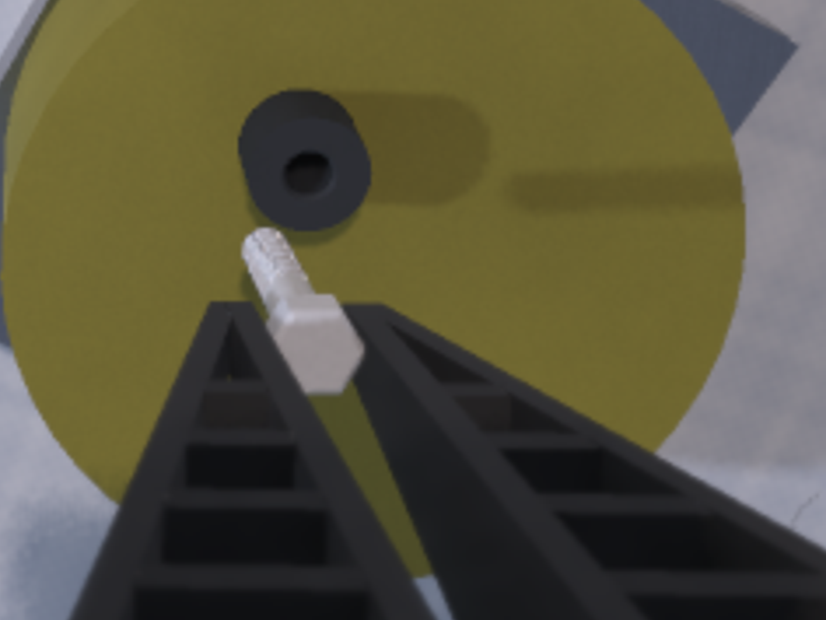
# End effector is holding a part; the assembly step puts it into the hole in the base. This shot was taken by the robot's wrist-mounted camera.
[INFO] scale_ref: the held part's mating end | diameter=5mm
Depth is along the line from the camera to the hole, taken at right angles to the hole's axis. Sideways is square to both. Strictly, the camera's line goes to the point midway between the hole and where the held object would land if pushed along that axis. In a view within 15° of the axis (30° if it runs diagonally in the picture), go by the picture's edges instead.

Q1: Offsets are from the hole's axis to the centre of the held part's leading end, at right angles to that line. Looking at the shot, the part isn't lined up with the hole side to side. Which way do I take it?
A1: Right

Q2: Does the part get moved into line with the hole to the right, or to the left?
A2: right

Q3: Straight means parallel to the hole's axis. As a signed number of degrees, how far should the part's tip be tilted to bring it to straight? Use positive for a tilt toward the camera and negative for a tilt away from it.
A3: +8°

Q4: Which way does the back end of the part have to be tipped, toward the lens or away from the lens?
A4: Away from the lens

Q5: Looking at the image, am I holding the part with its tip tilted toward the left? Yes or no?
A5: Yes

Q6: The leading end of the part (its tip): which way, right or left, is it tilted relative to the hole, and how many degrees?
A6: Left, 3°

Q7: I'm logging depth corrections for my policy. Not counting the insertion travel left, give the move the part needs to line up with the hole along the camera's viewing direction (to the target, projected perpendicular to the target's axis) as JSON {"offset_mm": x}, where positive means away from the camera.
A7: {"offset_mm": -1.9}

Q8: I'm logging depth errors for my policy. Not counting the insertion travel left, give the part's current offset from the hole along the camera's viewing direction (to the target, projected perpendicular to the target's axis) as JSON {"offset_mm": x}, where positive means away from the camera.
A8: {"offset_mm": 1.9}
